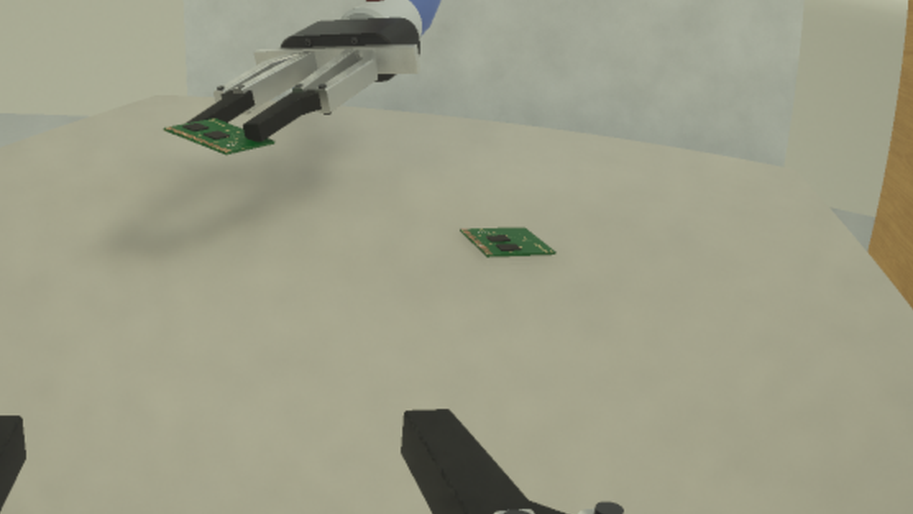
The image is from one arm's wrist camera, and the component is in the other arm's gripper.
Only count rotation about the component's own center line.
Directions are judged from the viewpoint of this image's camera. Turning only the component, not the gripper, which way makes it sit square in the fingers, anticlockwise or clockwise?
anticlockwise
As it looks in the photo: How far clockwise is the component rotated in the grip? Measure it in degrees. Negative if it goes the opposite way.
+17
